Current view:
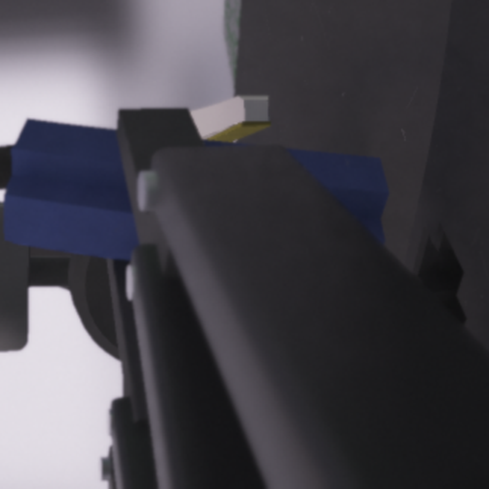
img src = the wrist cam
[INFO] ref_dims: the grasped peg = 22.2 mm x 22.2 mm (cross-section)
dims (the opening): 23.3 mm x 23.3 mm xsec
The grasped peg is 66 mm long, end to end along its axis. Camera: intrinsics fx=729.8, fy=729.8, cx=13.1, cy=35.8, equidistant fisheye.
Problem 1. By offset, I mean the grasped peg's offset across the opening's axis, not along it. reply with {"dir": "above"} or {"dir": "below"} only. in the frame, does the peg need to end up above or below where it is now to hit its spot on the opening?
{"dir": "below"}
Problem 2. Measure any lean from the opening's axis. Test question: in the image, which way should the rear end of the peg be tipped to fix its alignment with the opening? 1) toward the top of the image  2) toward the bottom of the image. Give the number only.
2
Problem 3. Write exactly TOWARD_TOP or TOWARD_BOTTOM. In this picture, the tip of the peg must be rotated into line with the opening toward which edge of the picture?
TOWARD_TOP
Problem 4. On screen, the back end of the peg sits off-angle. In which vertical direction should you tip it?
Down
